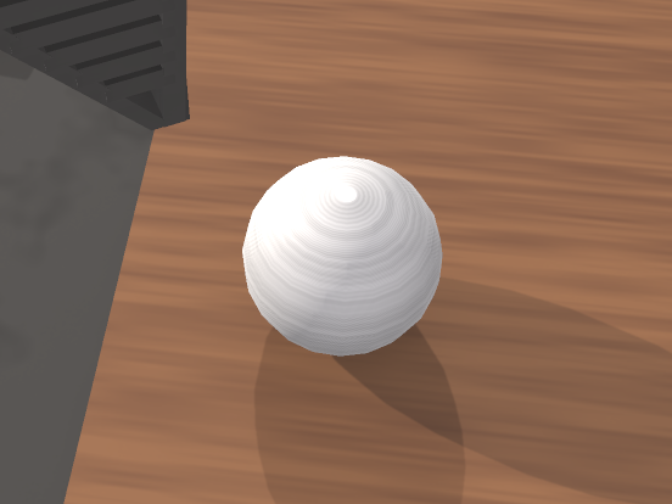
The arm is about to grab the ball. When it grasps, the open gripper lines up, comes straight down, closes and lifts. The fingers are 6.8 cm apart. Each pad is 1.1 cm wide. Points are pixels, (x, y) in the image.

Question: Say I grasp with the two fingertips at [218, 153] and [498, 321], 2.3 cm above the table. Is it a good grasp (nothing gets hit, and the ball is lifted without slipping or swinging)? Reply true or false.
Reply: true
